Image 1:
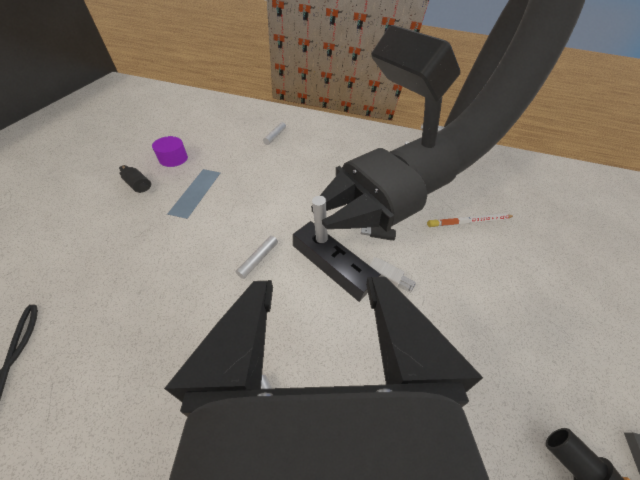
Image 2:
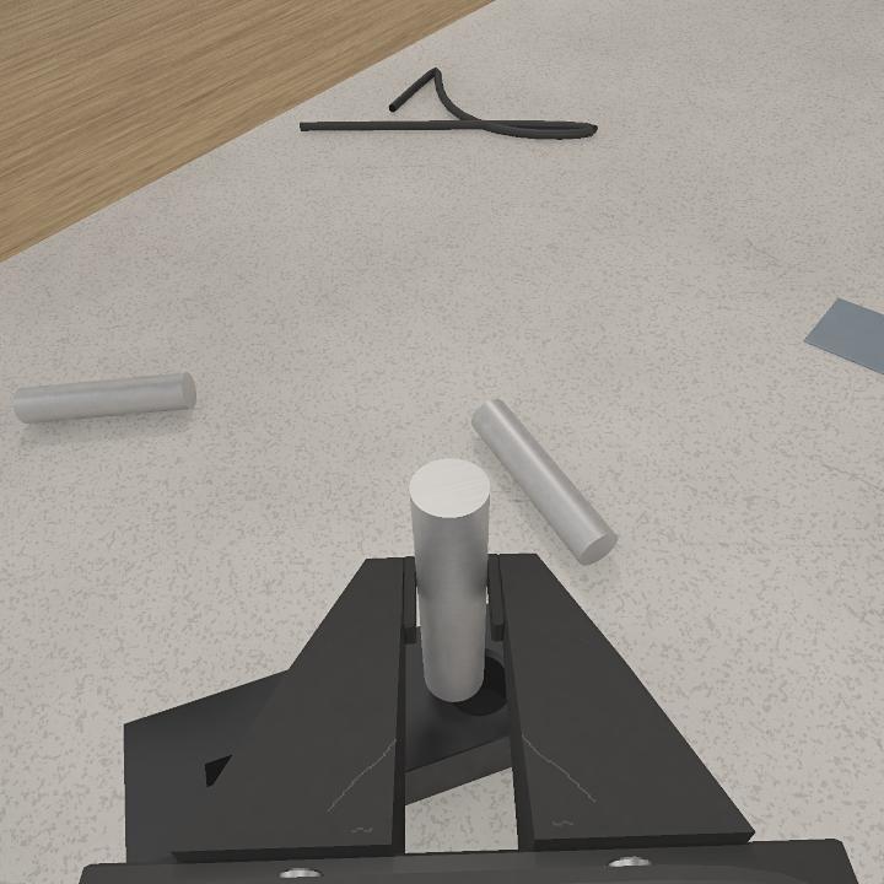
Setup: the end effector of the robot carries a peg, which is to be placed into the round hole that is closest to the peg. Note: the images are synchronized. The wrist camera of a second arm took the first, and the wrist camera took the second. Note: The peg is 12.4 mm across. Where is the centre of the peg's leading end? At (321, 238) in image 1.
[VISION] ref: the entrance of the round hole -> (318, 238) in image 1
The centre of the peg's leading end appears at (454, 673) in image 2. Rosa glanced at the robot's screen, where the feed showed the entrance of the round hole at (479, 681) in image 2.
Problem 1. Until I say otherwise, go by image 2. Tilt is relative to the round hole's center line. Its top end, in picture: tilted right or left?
right

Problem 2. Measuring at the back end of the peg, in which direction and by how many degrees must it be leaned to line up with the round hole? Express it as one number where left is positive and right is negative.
+4°

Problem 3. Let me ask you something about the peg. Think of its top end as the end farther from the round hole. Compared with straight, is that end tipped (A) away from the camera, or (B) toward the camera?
A

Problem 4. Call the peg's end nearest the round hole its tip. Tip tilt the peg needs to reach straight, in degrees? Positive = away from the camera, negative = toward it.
+6°
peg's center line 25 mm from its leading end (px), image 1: (320, 223)
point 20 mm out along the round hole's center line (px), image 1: (320, 226)
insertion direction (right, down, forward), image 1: [-0.07, 0.61, 0.79]
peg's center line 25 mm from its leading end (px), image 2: (452, 605)
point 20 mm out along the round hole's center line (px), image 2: (474, 641)
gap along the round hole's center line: 5.5 mm
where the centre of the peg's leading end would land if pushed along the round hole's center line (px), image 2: (455, 683)
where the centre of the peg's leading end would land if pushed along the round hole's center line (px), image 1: (321, 241)

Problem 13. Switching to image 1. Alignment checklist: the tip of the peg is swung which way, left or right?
right
